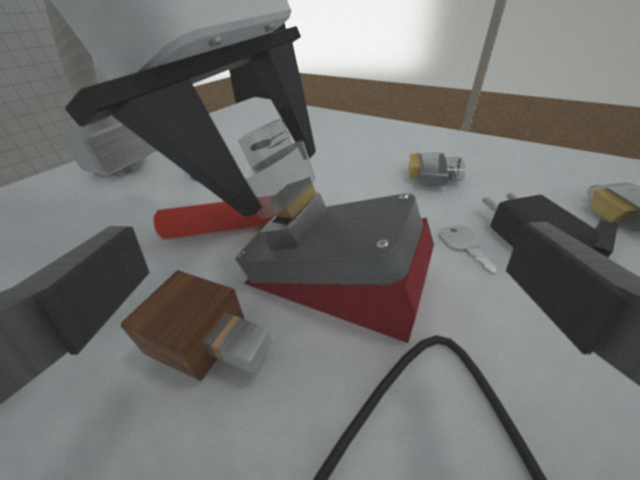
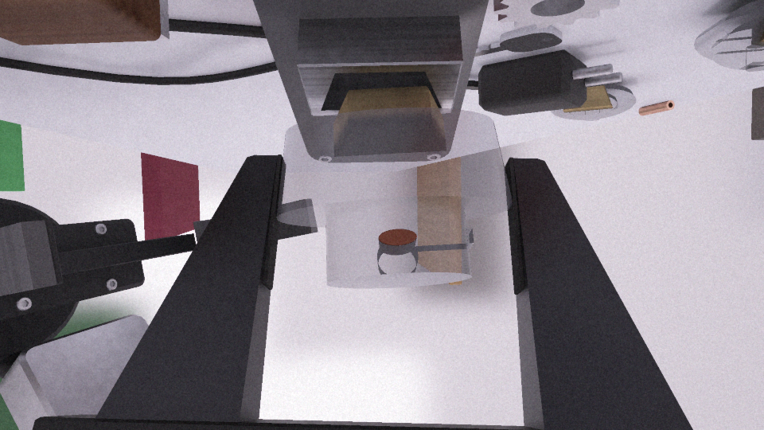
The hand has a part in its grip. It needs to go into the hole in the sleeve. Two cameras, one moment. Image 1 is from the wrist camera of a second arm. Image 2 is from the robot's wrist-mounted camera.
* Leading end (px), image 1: (295, 207)
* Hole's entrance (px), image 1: (290, 210)
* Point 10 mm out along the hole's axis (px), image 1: (281, 194)
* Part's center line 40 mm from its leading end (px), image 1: (261, 130)
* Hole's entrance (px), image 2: (380, 92)
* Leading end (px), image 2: (387, 102)
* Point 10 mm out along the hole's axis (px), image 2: (381, 131)
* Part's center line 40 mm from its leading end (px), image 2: (398, 276)
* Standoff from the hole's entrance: 0.0008 m
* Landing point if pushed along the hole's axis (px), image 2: (387, 99)
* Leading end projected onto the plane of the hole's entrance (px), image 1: (296, 208)

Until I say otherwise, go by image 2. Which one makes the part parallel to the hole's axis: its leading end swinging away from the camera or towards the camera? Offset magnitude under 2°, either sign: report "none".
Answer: none

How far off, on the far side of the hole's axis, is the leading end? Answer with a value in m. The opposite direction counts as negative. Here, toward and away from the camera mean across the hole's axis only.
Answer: +0.0030

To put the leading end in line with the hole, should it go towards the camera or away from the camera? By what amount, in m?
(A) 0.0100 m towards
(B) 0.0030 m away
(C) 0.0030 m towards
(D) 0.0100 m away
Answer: C

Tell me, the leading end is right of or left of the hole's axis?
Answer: Right

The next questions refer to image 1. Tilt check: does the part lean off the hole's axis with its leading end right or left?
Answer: Left

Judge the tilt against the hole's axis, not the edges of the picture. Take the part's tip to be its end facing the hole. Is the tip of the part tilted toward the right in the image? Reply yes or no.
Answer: no
